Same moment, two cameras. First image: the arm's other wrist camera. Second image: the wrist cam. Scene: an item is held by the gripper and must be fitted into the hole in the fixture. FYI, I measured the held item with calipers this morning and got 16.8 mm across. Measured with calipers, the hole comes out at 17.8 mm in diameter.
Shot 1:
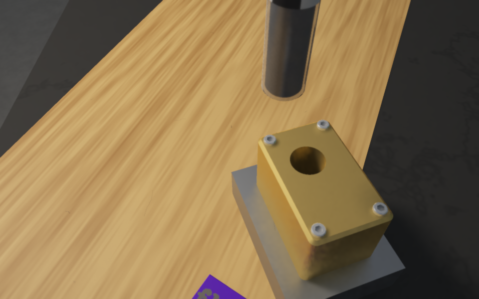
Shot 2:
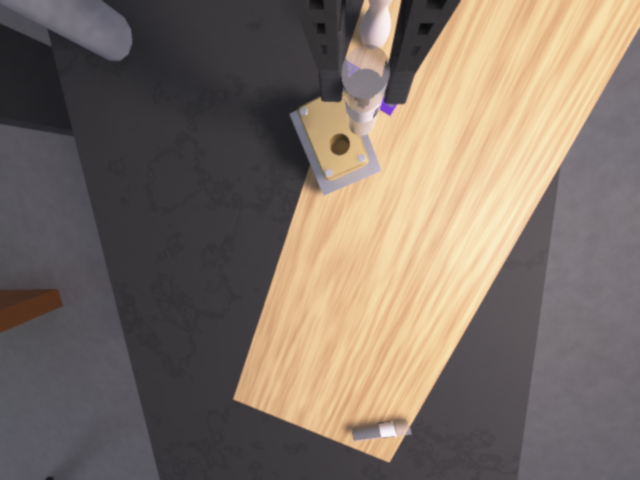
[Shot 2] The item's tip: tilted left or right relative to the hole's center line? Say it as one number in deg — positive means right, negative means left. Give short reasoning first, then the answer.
Tip at (361, 122)
50 mm back along its center line: (363, 96)
If it were straight, that would be at (365, 96)
The difference has a component of 2.3 px left
At about 2.25 px/mm, that's 2.3 / 2.25 = 1.0 mm
Its rear end leans asin(1.0 / 50) = 1° that way, so its tip points right
So: 1

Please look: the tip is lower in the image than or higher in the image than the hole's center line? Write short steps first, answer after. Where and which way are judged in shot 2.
Tip at (361, 122), hole at (339, 144)
Gap along the axis ≈ 52.3 mm
Pushed straight in, it lands at (358, 136)
Its miss has a component of 7.5 px up in the image
Scale that way ≈ 1.25 px/mm
Offset = 7.5 / 1.25 = 6.0 mm
So: higher

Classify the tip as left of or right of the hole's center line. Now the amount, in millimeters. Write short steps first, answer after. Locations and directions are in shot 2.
Tip at (361, 122), hole at (339, 144)
Gap along the axis ≈ 52.3 mm
Pushed straight in, it lands at (358, 136)
Its miss has a component of 19.0 px right
Scale that way ≈ 1.19 px/mm
Offset = 19.0 / 1.19 = 16.0 mm
So: right, 16.0 mm
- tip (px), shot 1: (282, 87)
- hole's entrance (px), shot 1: (307, 160)
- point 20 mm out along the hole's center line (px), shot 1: (313, 133)
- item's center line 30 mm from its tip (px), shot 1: (291, 18)
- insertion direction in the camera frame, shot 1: [0.02, 0.64, 0.77]
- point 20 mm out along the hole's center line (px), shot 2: (338, 140)
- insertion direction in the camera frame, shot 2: [0.12, -0.22, 0.97]
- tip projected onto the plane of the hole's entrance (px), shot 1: (275, 168)

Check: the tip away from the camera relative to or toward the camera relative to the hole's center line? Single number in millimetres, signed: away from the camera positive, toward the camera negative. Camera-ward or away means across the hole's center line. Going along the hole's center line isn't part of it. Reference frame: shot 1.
-8.1

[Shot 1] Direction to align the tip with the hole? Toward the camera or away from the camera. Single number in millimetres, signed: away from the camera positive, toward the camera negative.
8.1
